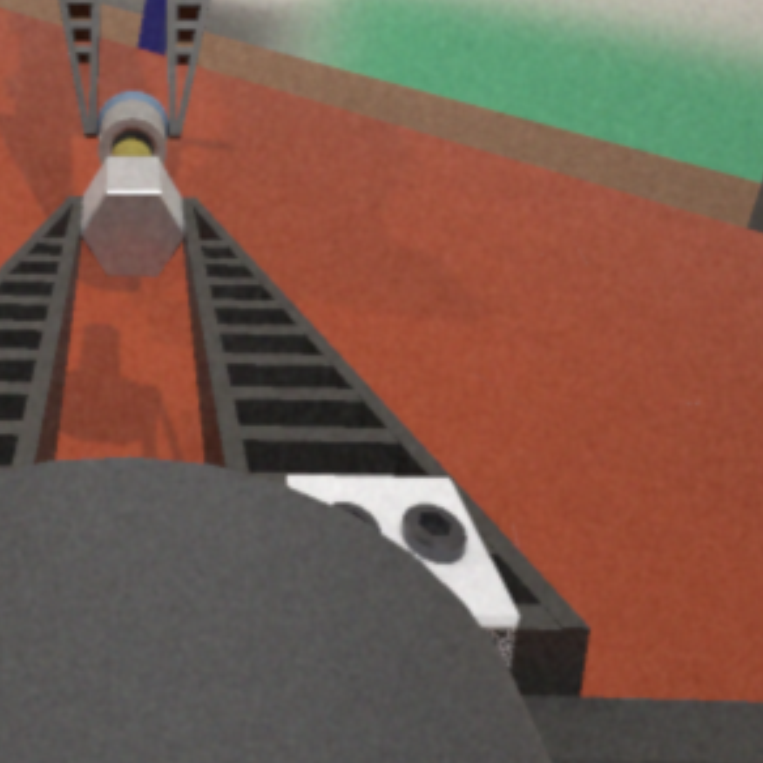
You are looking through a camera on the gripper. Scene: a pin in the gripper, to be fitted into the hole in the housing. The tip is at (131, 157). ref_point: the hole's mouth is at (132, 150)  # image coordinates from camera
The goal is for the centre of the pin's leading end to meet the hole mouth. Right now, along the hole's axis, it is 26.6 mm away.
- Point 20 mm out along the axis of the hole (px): (131, 177)
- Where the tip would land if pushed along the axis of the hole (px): (131, 124)
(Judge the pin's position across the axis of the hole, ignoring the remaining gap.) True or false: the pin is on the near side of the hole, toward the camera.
True
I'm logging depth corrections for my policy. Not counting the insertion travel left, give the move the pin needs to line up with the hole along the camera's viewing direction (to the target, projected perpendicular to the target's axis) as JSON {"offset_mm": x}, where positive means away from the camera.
{"offset_mm": 8}
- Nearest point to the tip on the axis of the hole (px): (131, 186)
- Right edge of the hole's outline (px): (153, 151)
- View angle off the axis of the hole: 19.9°
